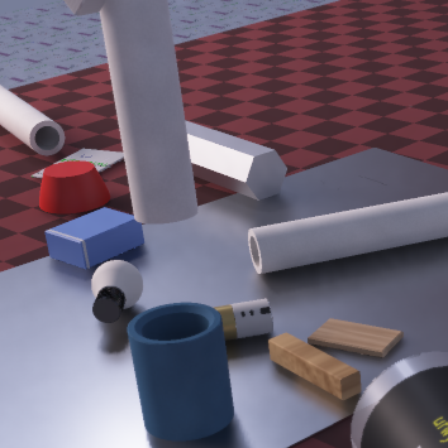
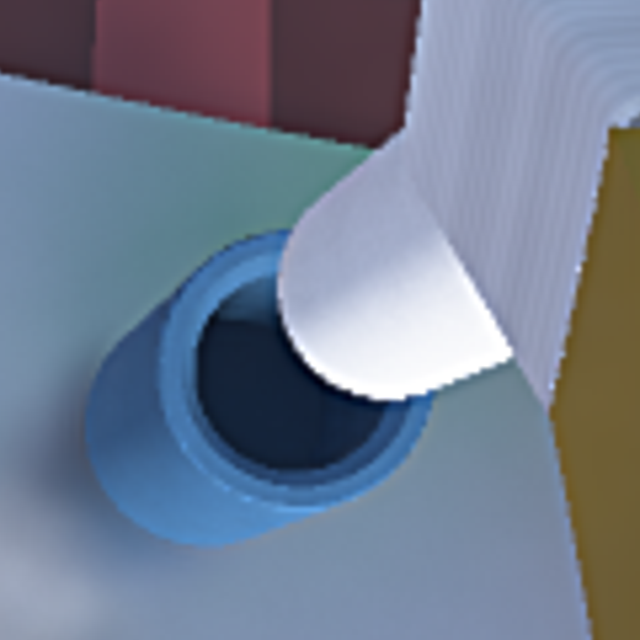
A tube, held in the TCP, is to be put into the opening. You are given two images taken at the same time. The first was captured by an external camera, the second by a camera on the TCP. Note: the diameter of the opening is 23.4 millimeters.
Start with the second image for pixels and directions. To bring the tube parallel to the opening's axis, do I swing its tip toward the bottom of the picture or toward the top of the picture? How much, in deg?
down, 3.8 degrees

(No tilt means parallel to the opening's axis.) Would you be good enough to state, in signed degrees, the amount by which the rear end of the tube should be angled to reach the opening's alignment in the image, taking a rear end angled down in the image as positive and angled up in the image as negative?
-3.8°
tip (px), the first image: (166, 214)
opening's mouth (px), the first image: (174, 322)
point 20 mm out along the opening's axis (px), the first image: (166, 269)
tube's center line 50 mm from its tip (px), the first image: (142, 62)
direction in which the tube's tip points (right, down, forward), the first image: [0.06, 0.91, 0.41]
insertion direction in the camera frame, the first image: [0.03, 0.87, 0.48]
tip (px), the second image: (388, 285)
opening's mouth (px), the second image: (300, 367)
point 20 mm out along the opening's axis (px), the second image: (360, 328)
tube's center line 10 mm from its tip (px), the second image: (422, 265)
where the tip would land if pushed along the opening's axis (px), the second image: (267, 368)
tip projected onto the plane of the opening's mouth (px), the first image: (182, 318)

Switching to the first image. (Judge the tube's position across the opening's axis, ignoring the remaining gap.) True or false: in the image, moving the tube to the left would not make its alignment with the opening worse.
True

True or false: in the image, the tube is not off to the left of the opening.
True
